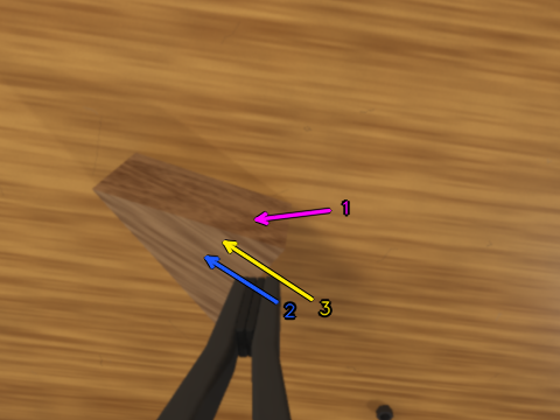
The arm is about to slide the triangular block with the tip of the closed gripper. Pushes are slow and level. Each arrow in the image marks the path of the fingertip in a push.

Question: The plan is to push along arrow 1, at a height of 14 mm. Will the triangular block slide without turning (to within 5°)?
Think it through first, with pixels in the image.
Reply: The push goes from (329, 210) to (257, 219).
In the image, it goes mostly left.
The center of mass is at (212, 231). Projected to the push's height, it's at (215, 224).
The push's line passes through the center of mass.
Pushing left, through the center of mass, slides it with almost no turn.
Answer: Yes.
